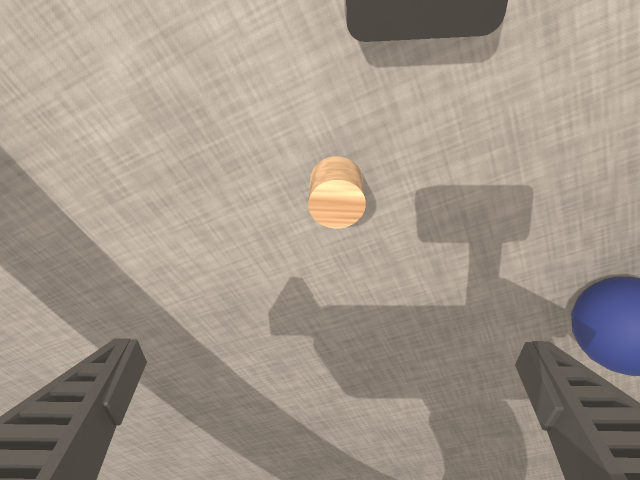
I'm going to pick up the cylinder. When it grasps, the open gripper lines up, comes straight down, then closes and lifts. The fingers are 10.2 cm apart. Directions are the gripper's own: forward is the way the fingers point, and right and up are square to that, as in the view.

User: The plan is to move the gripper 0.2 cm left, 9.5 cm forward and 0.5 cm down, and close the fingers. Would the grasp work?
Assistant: Yes.

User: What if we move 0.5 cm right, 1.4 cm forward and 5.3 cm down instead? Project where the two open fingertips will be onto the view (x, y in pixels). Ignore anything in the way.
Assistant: [208, 408] and [480, 411]

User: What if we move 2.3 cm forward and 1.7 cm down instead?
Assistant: [181, 327] and [479, 329]
